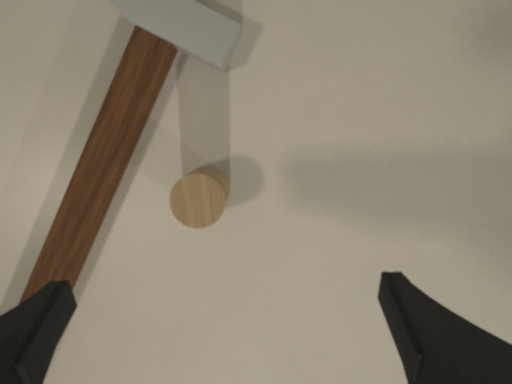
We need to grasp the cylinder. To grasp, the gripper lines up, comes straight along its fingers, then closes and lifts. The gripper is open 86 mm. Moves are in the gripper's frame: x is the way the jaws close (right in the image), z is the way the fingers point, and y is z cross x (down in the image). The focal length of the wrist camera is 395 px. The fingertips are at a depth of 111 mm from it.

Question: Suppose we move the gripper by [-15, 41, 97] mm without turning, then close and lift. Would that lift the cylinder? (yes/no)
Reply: no
